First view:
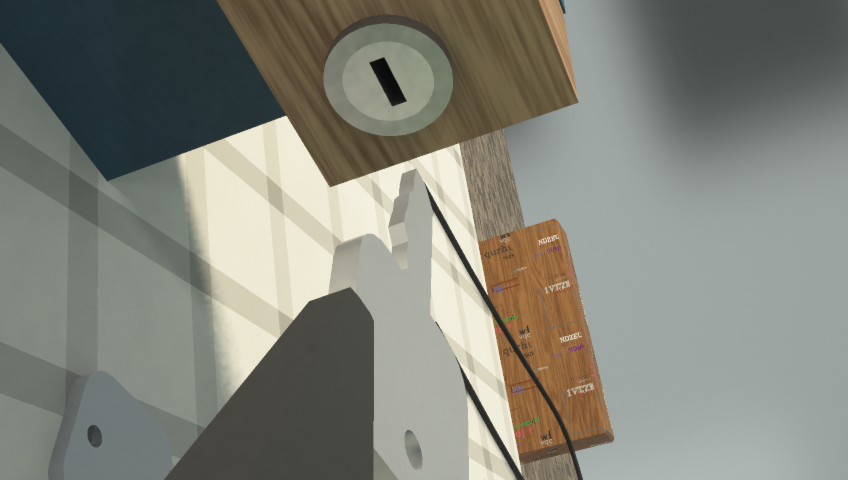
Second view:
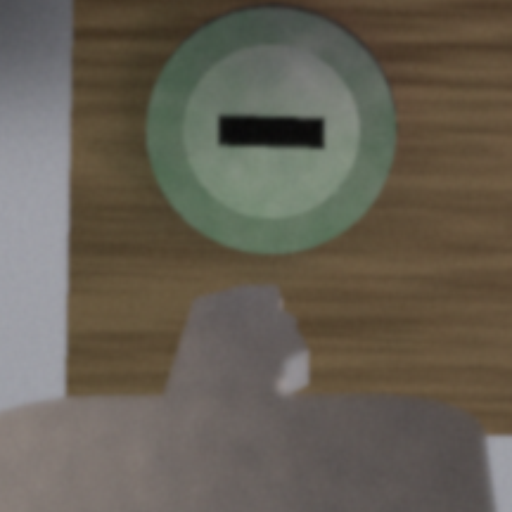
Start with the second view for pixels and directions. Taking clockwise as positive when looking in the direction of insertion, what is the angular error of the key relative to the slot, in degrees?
-1.9°

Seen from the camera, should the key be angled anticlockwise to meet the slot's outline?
No

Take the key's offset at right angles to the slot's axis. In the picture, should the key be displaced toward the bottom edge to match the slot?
No

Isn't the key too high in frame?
No

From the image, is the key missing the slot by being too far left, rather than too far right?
No

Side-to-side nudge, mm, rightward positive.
-0.7 mm

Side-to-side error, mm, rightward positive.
0.7 mm
